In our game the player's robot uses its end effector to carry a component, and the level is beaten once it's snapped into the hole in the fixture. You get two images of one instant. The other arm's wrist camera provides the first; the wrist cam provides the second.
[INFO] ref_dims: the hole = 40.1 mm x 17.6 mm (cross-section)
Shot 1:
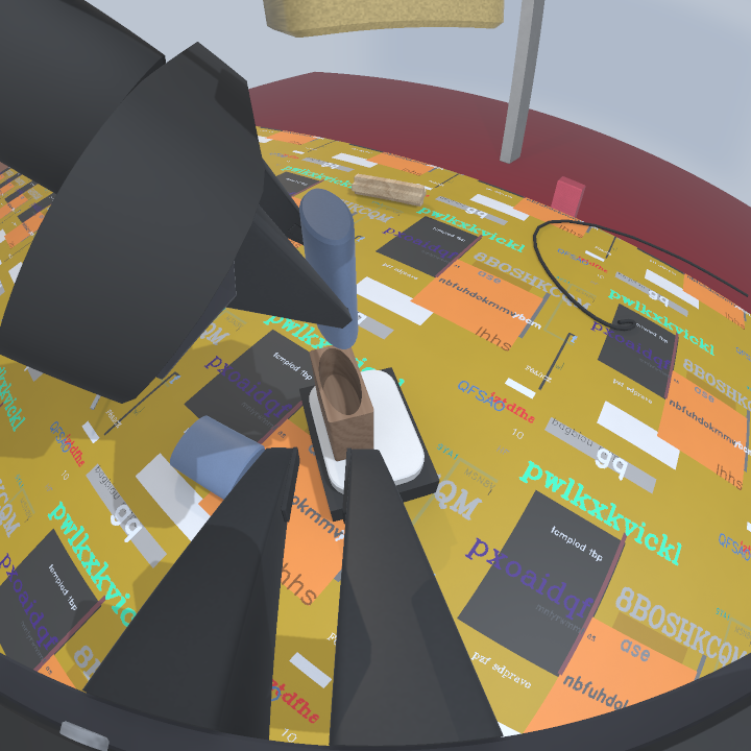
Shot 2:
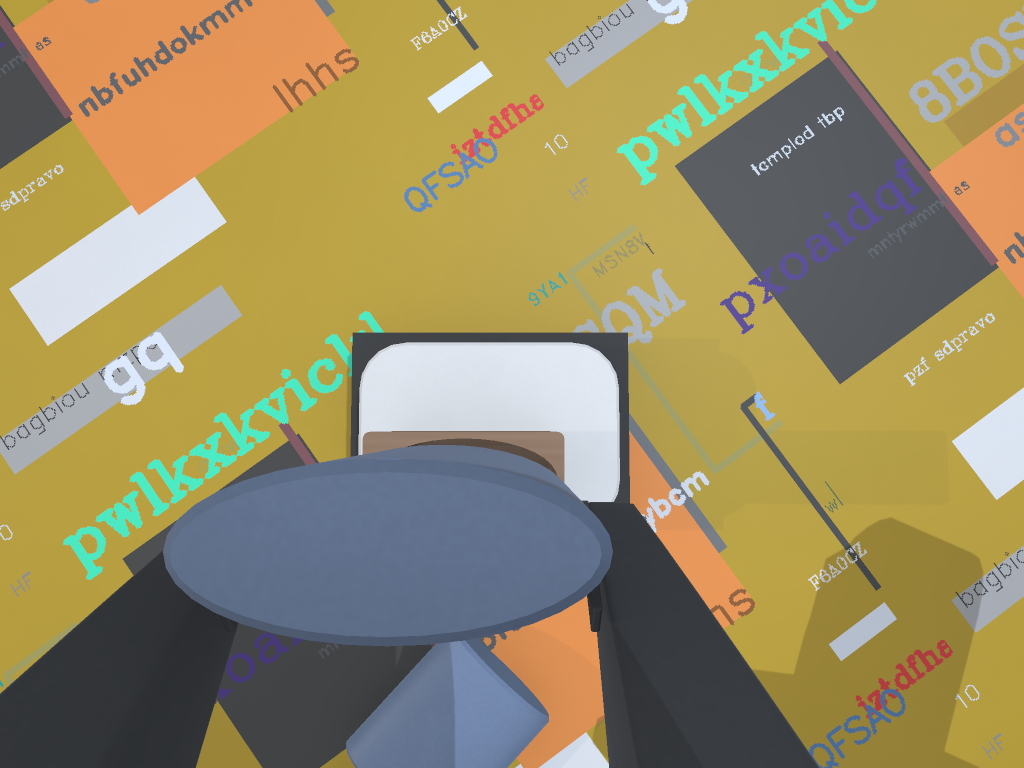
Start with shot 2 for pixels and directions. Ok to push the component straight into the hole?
Yes. It's lined up and straight, so push it straight in.
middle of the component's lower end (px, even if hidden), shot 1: (334,315)
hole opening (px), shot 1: (339,379)
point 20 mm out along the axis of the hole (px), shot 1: (336,349)
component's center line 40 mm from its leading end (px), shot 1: (326,226)
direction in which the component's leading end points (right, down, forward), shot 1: [0.00, 0.62, 0.78]
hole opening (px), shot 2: (463,479)
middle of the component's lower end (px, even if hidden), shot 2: (442,496)
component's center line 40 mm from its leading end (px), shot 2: (397,542)
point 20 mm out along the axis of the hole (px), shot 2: (455,488)
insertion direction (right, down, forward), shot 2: [0.00, 0.07, 1.00]
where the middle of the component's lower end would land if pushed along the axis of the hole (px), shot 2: (461,477)
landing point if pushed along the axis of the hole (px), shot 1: (340,378)

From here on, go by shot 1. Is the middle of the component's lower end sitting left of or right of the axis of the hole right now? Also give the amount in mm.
0 mm
